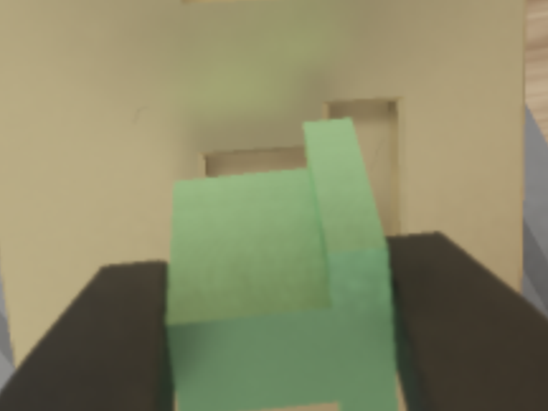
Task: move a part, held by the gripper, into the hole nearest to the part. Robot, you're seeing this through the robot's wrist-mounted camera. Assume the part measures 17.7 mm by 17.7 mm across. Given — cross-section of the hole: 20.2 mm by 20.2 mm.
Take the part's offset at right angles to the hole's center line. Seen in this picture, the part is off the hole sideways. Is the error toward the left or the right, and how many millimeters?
Toward the left, 4 mm
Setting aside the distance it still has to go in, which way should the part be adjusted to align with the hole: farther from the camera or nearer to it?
Farther
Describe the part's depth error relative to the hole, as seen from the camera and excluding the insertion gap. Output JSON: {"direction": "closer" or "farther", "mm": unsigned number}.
{"direction": "closer", "mm": 3}
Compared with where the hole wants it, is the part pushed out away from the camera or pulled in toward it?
Pulled in
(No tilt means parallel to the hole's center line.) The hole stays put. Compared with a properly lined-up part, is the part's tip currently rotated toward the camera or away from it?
The tip is rotated 2° away from the camera.
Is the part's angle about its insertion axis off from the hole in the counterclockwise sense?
Yes.
